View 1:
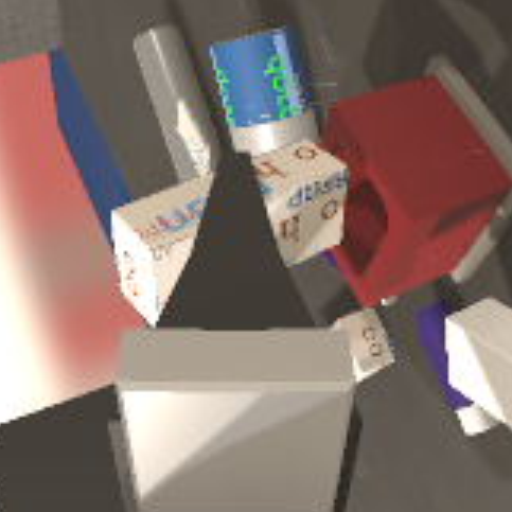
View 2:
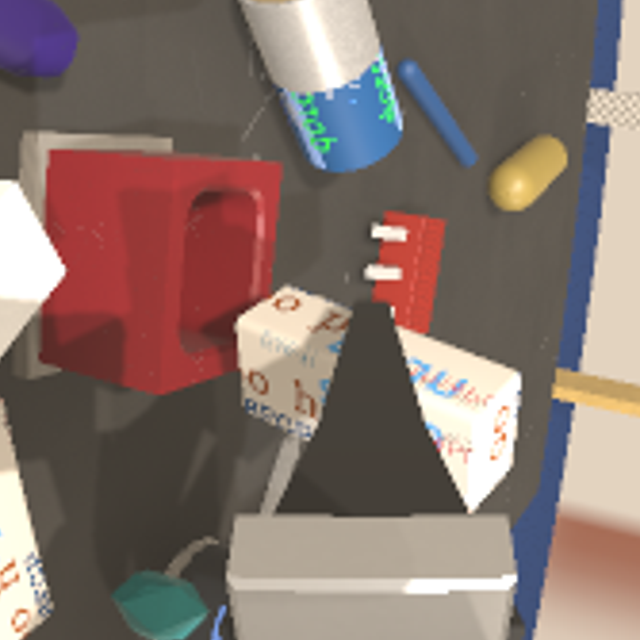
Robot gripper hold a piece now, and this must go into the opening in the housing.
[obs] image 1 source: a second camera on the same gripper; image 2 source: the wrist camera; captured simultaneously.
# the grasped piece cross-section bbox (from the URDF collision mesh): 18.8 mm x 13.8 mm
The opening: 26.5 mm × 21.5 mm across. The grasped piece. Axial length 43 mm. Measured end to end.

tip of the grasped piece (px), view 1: [322, 190]
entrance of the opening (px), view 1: [349, 211]
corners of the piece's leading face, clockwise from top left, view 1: [302, 135], [349, 165], [341, 245], [298, 212]
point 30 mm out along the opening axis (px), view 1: [222, 255]
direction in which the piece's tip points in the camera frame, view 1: [0.82, -0.34, 0.46]
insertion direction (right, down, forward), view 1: [0.90, -0.30, 0.31]
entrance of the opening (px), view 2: [224, 270]
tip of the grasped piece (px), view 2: [266, 348]
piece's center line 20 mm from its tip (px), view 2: [365, 390]
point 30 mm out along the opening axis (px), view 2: [388, 300]
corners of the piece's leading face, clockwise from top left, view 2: [233, 318], [290, 281], [295, 374], [243, 414]
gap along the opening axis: 9.1 mm
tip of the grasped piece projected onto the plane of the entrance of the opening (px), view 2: [220, 338]
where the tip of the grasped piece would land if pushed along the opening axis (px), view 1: [360, 177]

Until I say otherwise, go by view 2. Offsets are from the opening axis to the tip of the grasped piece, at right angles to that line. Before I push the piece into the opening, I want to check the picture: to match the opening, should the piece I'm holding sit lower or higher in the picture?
higher

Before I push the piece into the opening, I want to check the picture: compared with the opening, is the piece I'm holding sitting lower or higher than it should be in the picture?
lower

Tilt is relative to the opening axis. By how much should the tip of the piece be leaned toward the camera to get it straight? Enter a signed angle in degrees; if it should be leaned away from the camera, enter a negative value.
6°

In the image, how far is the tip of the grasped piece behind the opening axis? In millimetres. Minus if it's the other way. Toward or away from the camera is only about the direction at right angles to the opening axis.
3.2

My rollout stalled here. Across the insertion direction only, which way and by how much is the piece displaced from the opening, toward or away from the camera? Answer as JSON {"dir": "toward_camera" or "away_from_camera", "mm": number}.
{"dir": "away_from_camera", "mm": 3.2}

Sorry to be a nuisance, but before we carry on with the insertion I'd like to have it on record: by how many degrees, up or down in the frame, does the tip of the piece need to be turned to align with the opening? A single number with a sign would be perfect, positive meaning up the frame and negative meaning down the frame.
-8°

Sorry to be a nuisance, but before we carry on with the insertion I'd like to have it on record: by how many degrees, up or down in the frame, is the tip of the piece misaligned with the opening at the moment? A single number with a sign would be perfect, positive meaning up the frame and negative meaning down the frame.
+8°

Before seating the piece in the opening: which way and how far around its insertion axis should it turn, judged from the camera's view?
clockwise 22°

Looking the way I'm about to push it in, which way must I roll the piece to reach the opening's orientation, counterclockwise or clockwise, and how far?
Clockwise, 22°.
